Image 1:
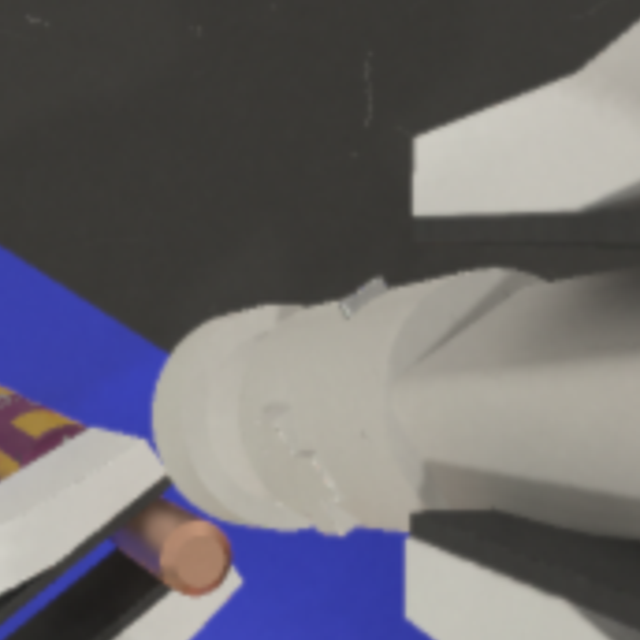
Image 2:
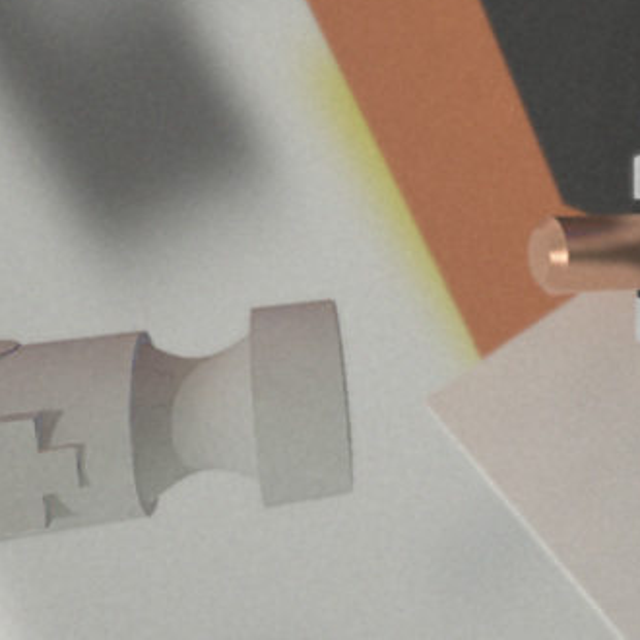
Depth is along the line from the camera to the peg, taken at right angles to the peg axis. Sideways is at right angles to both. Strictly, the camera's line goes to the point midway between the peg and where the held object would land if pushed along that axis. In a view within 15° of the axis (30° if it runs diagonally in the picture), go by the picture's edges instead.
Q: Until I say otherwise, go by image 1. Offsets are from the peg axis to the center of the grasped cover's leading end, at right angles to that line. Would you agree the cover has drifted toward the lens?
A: Yes
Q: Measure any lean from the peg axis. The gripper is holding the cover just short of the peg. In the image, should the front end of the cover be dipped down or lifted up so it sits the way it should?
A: up
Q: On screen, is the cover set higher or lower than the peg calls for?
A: higher
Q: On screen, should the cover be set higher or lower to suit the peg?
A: lower
